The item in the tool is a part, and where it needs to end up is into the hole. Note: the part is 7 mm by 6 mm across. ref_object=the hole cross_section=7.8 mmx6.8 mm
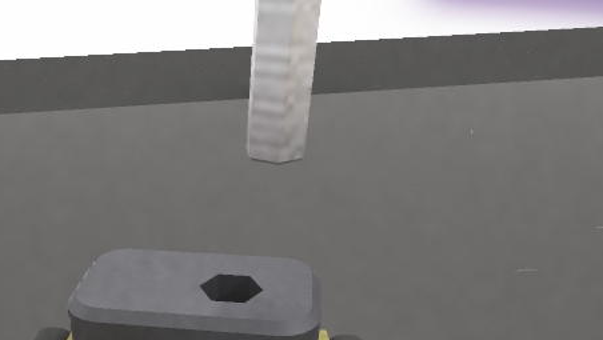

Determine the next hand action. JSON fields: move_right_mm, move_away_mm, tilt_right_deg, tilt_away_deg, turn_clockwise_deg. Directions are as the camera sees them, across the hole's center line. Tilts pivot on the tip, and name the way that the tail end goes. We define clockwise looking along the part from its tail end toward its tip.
{"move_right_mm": -4.3, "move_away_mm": -4.2, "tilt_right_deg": -1, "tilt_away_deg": 0, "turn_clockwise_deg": -20}

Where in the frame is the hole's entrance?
[231, 287]

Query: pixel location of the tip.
[274, 156]

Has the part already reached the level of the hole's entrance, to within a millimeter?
No

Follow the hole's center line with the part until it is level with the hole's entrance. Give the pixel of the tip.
[266, 272]

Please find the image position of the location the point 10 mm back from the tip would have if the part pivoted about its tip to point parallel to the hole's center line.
[280, 59]

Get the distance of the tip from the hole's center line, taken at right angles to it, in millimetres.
6.0
